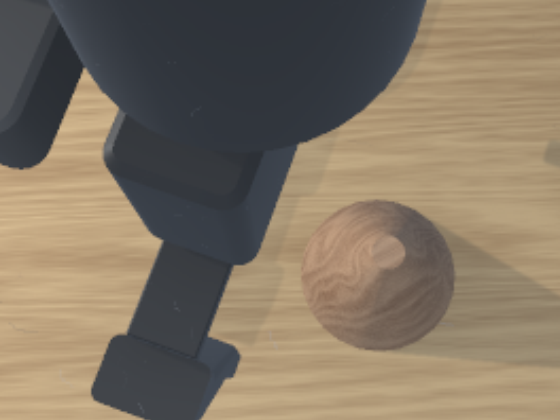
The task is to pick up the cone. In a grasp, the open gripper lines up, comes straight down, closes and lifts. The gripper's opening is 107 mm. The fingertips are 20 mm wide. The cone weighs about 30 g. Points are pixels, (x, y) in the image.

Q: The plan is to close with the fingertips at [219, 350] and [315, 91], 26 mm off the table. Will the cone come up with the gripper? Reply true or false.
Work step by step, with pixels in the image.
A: Way in: clear.
Between the pads: nothing. They close 21 mm to the side of it.
Answer: false
